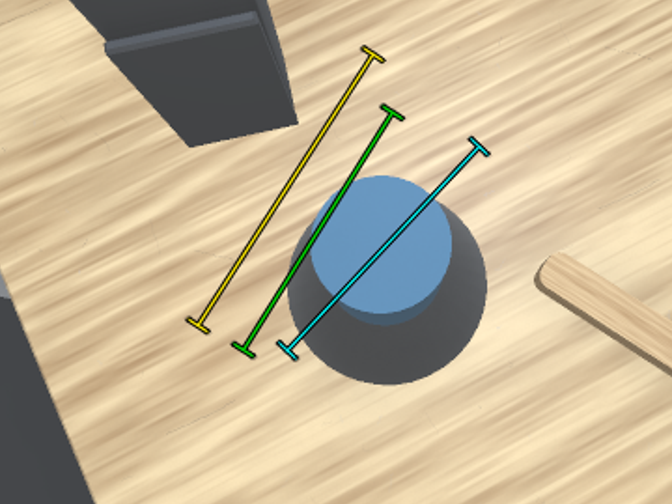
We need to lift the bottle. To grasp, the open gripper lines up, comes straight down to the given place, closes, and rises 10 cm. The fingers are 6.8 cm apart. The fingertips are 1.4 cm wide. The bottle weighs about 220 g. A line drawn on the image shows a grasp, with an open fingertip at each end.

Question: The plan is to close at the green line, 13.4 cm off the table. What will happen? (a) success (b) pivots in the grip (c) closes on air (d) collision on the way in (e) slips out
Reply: e
